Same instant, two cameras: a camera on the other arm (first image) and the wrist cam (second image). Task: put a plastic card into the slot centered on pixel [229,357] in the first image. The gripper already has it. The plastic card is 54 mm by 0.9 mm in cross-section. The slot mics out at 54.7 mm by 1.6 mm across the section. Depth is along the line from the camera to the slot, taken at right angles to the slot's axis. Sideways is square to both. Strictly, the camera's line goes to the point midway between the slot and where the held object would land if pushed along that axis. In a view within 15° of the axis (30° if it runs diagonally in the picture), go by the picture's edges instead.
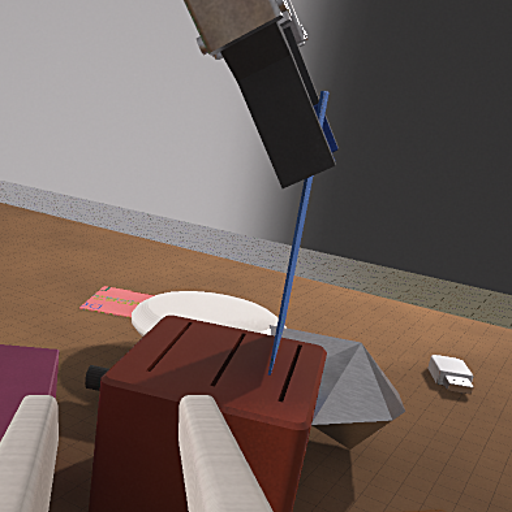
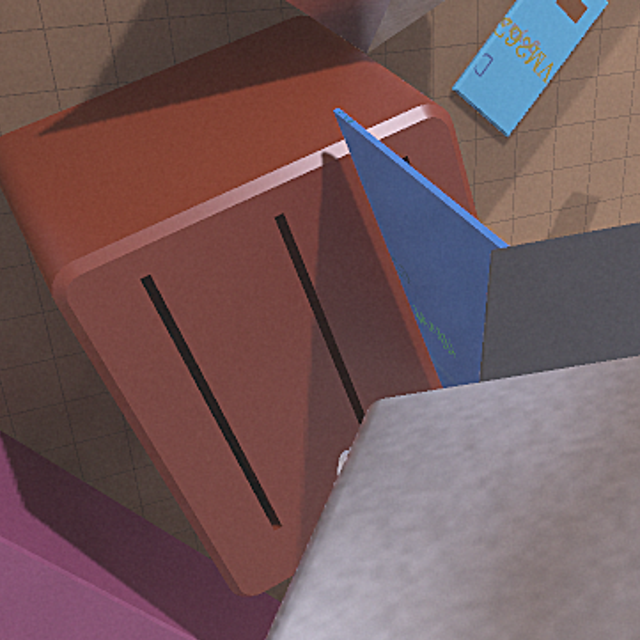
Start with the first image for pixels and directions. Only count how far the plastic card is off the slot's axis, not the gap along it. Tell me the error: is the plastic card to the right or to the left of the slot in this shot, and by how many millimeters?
To the right, 15.3 millimeters
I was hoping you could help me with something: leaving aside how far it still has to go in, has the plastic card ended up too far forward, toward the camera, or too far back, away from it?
back
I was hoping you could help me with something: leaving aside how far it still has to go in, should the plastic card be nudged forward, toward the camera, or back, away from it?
forward
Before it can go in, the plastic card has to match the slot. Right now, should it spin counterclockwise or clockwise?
clockwise
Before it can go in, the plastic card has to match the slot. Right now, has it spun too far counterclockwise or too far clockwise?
counterclockwise
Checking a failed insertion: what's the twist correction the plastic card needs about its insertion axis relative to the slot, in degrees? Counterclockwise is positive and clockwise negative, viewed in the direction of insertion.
-3°
